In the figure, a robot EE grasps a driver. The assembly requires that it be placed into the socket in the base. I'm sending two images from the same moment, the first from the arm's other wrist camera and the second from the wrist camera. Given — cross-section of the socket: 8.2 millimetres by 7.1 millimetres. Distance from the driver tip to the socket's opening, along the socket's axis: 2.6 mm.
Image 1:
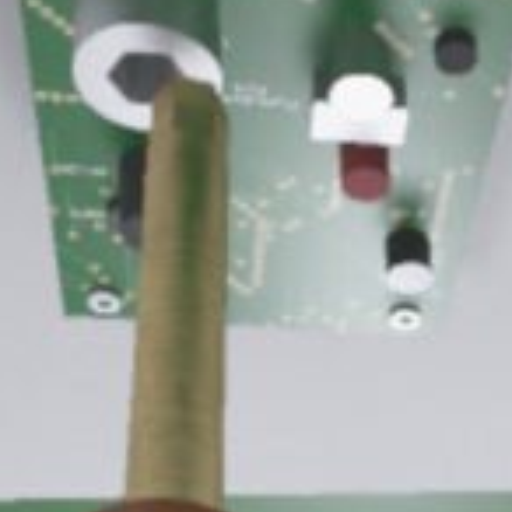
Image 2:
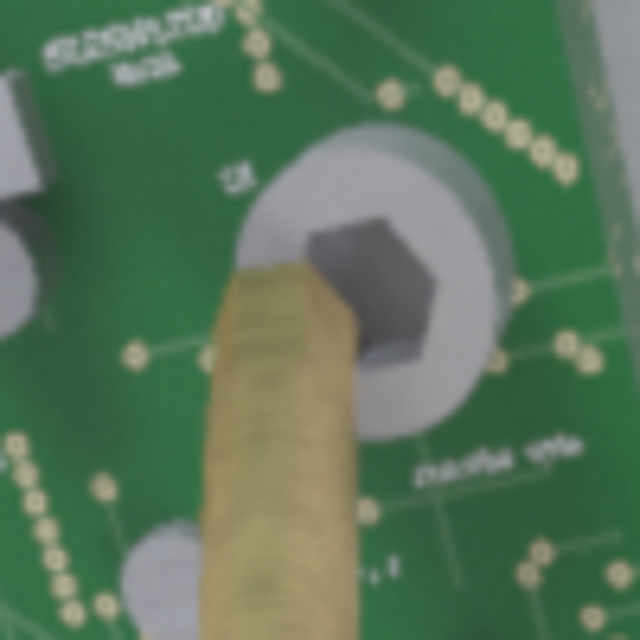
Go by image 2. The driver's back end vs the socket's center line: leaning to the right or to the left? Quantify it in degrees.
6 degrees right
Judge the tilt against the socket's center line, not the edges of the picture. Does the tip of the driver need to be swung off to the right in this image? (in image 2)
Yes.
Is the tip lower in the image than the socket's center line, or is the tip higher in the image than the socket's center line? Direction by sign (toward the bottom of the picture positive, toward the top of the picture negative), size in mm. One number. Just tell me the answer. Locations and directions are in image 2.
0.7
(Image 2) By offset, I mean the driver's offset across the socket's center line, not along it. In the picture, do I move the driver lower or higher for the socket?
Move it higher in the picture.
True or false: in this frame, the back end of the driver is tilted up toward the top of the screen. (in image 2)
False
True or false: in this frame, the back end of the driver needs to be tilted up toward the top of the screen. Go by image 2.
True
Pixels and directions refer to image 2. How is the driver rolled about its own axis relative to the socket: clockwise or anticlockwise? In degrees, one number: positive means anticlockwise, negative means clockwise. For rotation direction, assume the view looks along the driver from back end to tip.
-7
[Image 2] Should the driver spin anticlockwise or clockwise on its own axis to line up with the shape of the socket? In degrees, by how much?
7 degrees anticlockwise
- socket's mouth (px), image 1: (148, 79)
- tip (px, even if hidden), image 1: (191, 107)
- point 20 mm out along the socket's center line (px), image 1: (151, 263)
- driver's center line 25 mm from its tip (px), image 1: (184, 264)
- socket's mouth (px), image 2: (365, 297)
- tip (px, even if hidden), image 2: (284, 320)
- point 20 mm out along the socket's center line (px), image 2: (302, 371)
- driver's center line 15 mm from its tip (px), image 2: (281, 485)
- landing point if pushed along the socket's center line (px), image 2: (293, 311)
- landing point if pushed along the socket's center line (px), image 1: (190, 83)
